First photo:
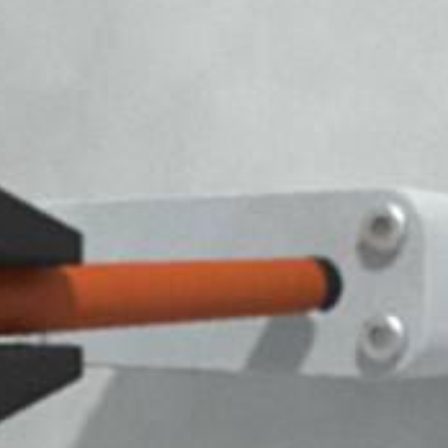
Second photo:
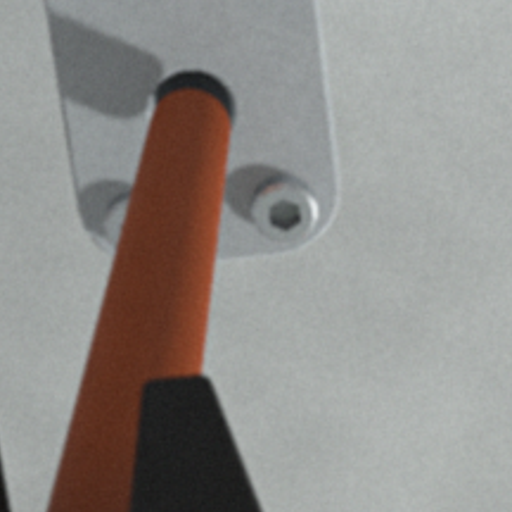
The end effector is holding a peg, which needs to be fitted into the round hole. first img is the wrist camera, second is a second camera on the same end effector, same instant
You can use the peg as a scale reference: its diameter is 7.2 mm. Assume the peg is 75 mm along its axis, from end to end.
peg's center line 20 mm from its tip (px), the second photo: x=165, y=255
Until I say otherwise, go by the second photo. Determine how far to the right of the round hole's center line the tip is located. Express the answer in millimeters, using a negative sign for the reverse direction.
0.0
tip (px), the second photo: x=190, y=128
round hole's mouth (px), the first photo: x=315, y=286
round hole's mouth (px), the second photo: x=191, y=110
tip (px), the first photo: x=301, y=285
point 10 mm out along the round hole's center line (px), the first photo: x=274, y=285
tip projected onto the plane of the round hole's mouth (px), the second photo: x=191, y=109
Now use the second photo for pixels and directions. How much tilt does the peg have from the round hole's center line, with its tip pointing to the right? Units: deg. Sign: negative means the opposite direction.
3
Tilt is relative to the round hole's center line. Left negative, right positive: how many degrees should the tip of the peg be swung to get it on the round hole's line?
-3°
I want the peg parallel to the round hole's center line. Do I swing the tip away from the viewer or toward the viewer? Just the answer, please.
toward
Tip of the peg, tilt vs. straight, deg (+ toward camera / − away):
-4°
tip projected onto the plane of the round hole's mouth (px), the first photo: x=314, y=286
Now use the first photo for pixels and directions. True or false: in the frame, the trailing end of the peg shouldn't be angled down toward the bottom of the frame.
True
